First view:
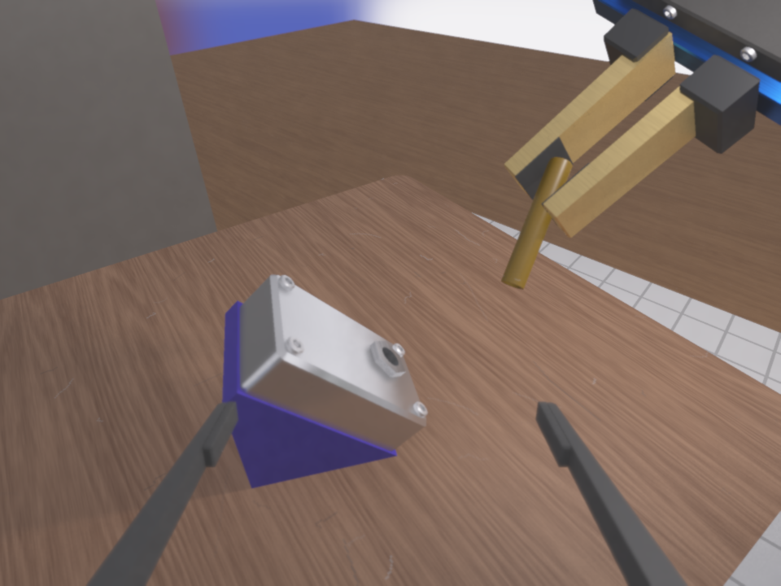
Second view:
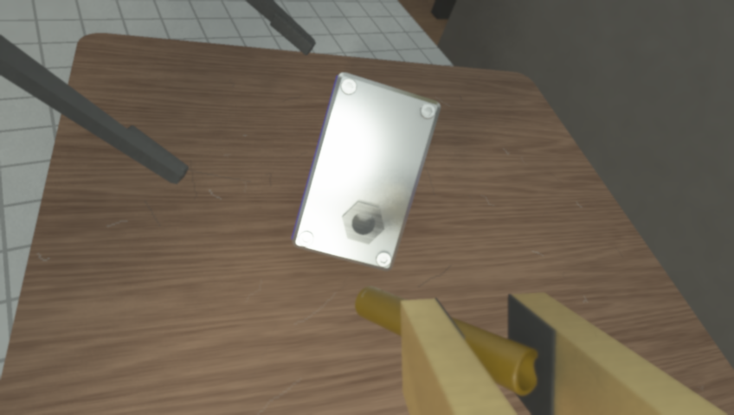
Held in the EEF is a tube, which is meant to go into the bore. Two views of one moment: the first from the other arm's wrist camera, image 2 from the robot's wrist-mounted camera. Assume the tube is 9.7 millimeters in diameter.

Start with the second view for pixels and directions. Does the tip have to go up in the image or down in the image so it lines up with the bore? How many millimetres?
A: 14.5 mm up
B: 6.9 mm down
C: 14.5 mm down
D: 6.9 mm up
A
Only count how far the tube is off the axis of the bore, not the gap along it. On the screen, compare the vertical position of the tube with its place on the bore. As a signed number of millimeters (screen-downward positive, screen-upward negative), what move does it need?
-14.5 mm
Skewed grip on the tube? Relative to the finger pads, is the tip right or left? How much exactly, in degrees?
Left, 31.9°
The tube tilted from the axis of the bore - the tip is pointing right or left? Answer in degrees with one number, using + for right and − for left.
-32.0
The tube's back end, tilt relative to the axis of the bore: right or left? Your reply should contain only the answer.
Right
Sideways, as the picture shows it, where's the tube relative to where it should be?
Too far left
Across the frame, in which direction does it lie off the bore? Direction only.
left
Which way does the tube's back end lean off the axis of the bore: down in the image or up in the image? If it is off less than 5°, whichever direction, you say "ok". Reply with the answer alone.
ok
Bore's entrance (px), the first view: (390, 356)
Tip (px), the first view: (512, 285)
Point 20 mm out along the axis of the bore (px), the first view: (425, 327)
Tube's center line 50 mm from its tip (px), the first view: (556, 172)
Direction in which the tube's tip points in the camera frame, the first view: [-0.38, 0.92, -0.04]
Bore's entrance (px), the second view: (363, 223)
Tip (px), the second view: (368, 301)
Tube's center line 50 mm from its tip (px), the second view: (510, 364)
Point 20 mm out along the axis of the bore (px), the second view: (367, 232)
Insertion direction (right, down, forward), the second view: [-0.08, -0.12, 0.99]
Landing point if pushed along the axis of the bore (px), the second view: (356, 257)
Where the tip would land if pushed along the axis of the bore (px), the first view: (411, 367)
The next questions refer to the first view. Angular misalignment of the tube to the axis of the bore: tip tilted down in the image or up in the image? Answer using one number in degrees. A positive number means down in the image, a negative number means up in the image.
28.0
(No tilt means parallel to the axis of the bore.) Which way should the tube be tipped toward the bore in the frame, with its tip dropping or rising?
rising
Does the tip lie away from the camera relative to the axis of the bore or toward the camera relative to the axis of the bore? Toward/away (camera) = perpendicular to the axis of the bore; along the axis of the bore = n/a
Away
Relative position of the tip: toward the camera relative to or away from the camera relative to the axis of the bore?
Away
